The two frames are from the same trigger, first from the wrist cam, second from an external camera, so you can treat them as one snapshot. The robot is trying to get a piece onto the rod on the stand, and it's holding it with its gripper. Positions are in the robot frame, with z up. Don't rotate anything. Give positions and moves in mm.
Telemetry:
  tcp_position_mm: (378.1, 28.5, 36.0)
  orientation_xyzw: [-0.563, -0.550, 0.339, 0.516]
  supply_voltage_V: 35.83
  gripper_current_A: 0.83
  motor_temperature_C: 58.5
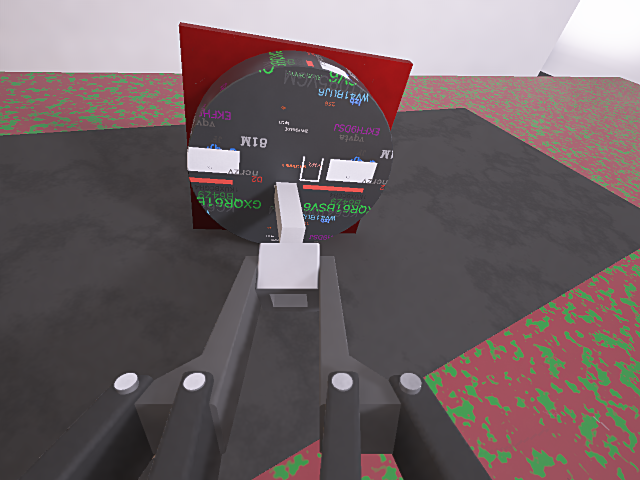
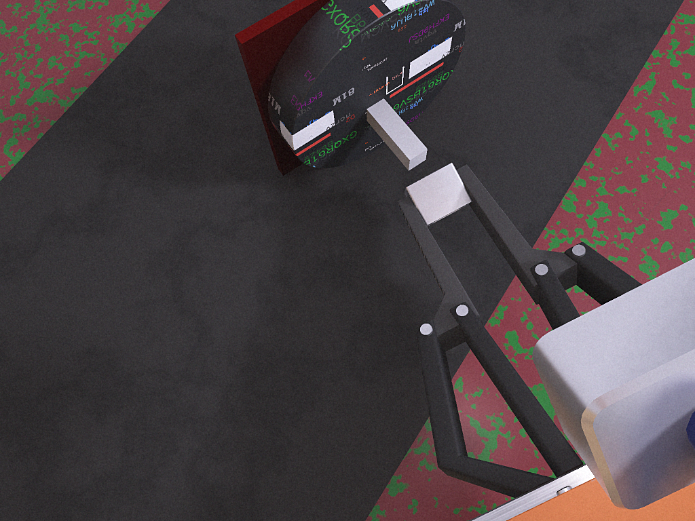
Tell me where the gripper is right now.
(378.1, 28.5, 36.0)
